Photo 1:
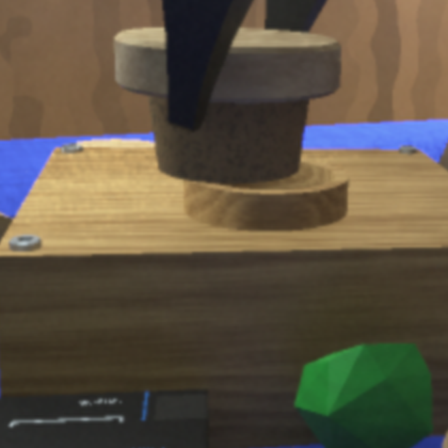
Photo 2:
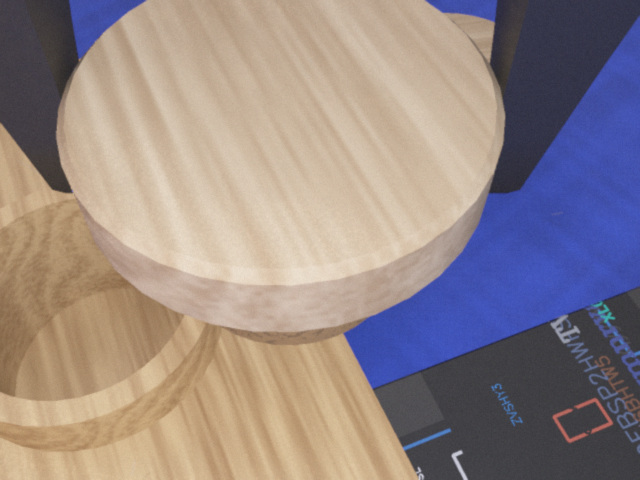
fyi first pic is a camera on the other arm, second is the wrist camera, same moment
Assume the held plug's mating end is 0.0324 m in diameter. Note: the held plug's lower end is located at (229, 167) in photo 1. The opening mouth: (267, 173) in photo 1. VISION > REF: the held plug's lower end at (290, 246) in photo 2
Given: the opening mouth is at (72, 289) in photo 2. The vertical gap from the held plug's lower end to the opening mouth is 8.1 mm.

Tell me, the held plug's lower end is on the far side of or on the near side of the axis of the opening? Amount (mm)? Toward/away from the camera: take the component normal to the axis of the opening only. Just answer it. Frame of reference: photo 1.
30 mm to the near side
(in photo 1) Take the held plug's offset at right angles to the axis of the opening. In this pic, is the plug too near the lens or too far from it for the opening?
Too near
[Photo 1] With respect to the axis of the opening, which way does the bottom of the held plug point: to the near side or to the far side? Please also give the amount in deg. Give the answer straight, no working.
0.3 degrees to the far side
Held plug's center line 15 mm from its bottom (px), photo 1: (229, 96)
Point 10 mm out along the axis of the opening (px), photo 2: (50, 248)
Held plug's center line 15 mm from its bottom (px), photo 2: (286, 171)
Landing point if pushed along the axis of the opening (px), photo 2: (292, 279)
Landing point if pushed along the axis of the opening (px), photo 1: (229, 204)
